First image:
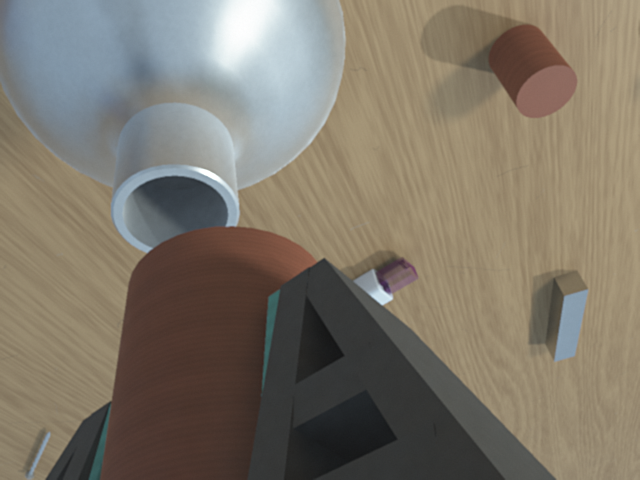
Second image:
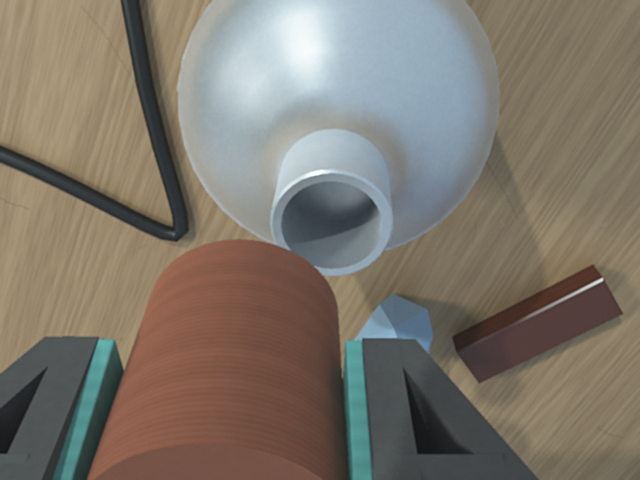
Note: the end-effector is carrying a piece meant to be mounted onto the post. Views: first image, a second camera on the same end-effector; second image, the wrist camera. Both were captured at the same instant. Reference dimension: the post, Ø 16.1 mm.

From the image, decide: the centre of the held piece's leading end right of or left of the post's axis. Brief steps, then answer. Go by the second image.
Leading end at (244, 316), post at (331, 226)
Gap along the axis ≈ 19.1 mm
Pushed straight on, it lands at (265, 225)
Its miss has a component of 65.5 px left
Scale that way ≈ 7.65 px/mm
Offset = 65.5 / 7.65 = 8.6 mm
Answer: left
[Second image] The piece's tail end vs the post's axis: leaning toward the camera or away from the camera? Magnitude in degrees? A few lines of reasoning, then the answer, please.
If it were straight, the piece would be seen about 39° from end-on
It's seen about 40° from end-on
Its tail end leans 40 - 39 = 1° away from the camera, so its leading end points toward the camera
Answer: 1° away
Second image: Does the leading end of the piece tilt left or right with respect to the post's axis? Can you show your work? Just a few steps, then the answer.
Leading end at (244, 316)
10 mm back along its center line: (235, 386)
If it were straight, that would be at (229, 384)
The difference has a component of 6.2 px right
At about 10.91 px/mm, that's 6.2 / 10.91 = 0.6 mm
Its tail end leans asin(0.6 / 10) = 3° that way, so its leading end points left
Answer: left
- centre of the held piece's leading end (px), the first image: (229, 293)
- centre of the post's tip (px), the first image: (176, 216)
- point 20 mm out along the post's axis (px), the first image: (175, 342)
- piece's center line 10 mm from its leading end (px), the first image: (229, 378)
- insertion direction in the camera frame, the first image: [-0.15, -0.70, 0.70]
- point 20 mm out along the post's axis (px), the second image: (326, 324)
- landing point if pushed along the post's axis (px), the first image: (220, 175)
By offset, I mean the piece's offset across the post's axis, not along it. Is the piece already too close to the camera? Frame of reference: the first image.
Yes
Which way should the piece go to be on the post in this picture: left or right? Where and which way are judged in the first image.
left
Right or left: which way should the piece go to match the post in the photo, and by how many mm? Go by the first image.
Left, 5.6 mm
